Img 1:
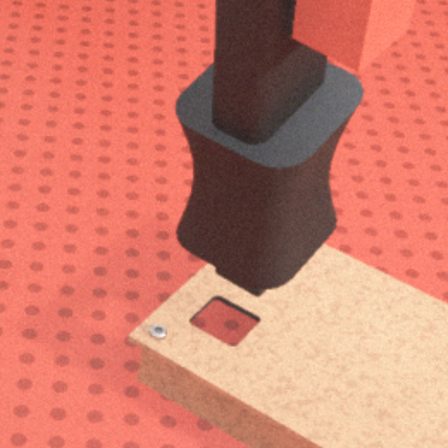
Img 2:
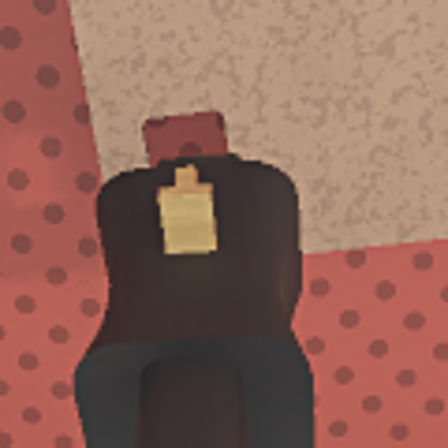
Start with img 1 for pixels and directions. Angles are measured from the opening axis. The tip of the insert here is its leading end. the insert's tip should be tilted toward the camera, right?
yes

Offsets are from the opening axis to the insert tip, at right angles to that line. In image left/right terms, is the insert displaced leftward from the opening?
No

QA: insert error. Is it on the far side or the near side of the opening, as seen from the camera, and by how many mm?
Near side, 1.1 mm

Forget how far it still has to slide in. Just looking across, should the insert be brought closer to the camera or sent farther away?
farther away

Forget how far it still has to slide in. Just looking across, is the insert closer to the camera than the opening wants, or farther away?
closer

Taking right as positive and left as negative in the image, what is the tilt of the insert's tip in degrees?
6°

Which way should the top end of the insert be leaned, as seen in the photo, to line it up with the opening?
Right
